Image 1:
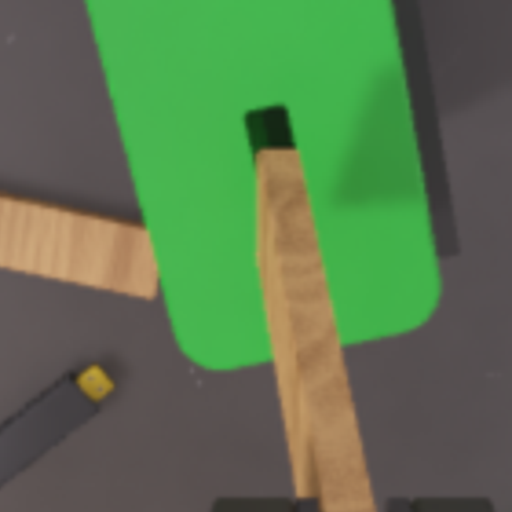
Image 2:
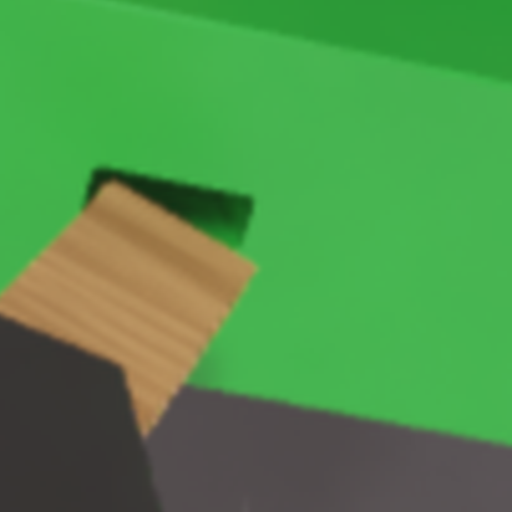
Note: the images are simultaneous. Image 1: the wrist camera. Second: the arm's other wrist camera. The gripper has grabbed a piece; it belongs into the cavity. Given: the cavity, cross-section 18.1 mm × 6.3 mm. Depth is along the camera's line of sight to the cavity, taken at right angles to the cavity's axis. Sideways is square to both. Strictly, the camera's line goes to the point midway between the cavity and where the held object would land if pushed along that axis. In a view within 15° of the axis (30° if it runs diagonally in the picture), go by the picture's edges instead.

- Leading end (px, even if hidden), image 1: [276, 202]
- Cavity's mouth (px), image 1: [278, 171]
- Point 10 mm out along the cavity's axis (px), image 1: [278, 189]
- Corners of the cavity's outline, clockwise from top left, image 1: [241, 112], [286, 101], [313, 229], [270, 239]
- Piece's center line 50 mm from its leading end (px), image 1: [326, 467]
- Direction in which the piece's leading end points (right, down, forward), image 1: [-0.11, -0.75, 0.65]
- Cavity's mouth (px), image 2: [167, 208]
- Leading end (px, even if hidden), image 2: [173, 242]
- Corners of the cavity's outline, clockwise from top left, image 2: [93, 164], [257, 196], [240, 251], [78, 219]
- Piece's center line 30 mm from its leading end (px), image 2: [91, 342]
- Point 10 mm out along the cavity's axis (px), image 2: [180, 242]
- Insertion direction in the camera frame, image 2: [0.00, -0.47, 0.88]
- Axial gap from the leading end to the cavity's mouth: 12.0 mm
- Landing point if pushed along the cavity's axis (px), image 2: [158, 202]
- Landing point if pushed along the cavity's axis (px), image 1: [276, 180]
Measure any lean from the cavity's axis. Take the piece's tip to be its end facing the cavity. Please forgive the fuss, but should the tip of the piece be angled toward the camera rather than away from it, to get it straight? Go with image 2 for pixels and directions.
Yes
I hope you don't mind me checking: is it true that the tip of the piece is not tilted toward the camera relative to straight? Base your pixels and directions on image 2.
Yes
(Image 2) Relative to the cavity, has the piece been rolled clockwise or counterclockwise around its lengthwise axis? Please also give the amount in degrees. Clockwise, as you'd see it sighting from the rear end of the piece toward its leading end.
Clockwise, 12°
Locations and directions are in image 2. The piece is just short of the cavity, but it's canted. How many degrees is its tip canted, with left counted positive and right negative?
-19°
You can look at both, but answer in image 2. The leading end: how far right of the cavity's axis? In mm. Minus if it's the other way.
-0.7
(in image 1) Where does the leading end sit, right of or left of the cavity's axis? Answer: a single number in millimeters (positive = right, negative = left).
-0.2
